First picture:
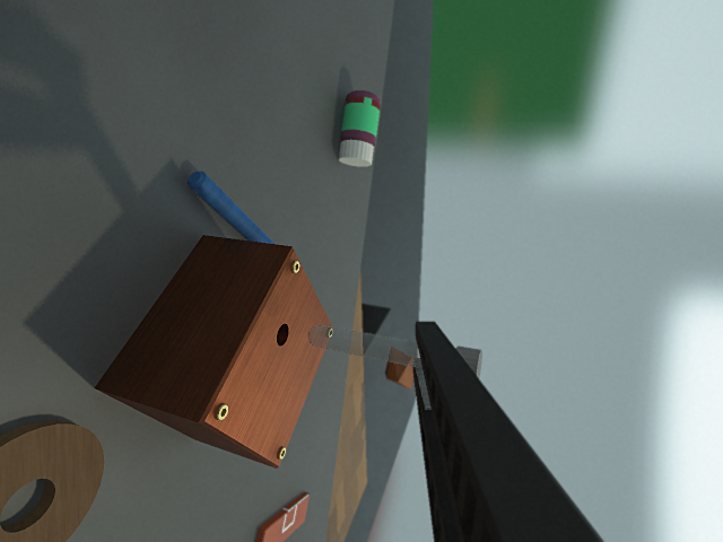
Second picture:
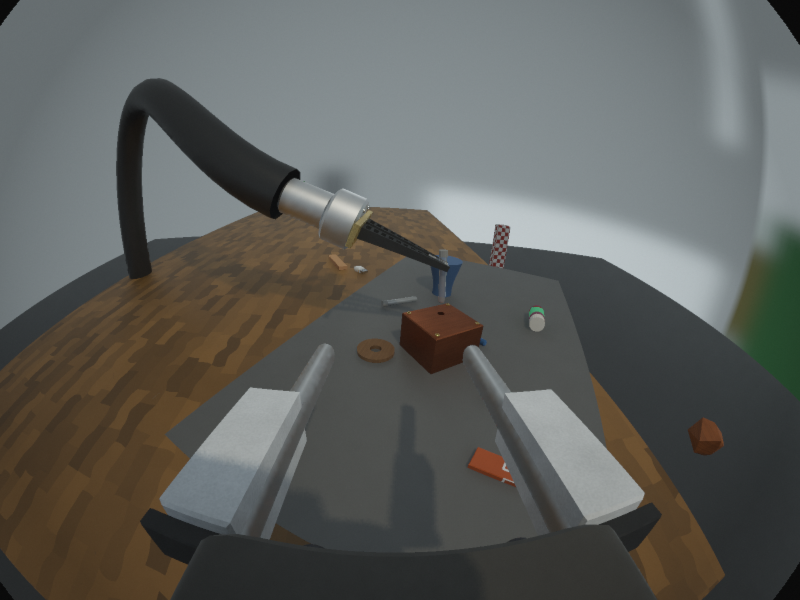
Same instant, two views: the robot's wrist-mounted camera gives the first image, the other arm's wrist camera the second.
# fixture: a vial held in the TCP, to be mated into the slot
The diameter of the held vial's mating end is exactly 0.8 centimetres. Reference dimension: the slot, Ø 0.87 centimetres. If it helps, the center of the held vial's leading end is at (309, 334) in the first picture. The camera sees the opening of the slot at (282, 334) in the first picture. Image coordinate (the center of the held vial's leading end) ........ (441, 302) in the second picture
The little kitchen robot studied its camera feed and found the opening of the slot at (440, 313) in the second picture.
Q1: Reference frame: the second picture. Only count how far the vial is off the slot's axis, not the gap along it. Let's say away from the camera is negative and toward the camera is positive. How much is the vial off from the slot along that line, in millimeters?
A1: -3 mm
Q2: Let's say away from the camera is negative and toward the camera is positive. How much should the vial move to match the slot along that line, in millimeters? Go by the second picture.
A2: +3 mm
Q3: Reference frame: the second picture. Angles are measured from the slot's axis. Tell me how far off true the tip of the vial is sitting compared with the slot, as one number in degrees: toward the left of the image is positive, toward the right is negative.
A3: -5°
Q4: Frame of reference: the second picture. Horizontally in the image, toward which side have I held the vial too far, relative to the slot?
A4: The left.
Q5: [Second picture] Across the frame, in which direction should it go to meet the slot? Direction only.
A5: right
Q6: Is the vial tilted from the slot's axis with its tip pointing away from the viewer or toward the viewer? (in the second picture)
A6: Toward
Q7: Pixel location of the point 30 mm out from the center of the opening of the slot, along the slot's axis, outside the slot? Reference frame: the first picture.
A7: (355, 350)
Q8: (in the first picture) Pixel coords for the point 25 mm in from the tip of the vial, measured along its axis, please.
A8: (371, 345)
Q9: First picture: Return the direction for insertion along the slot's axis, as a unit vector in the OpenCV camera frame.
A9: [-0.93, -0.13, 0.33]
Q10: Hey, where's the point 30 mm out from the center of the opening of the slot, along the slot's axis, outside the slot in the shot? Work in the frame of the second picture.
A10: (444, 289)
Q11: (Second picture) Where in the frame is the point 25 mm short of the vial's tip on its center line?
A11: (442, 281)
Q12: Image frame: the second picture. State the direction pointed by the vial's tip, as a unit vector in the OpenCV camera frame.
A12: [0.01, 0.93, 0.36]
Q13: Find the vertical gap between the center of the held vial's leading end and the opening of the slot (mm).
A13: 12
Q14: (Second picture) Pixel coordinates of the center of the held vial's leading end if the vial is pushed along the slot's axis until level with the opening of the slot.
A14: (440, 312)
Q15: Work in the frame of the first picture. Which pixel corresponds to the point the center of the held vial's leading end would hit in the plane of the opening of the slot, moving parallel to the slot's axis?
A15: (281, 328)
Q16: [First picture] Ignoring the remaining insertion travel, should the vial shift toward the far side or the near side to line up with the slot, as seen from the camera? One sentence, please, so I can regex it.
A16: It should shift toward the far side.
